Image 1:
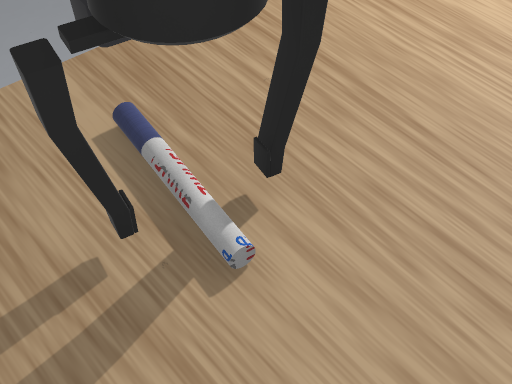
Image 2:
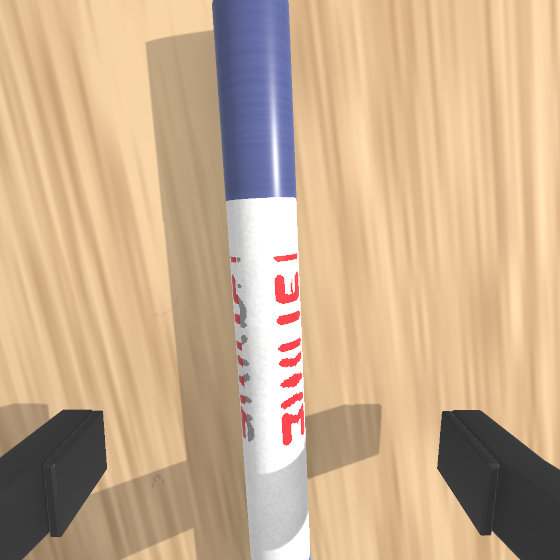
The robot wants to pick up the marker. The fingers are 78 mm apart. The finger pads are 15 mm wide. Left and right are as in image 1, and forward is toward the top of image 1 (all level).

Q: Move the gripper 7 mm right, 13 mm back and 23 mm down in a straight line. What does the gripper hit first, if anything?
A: The table
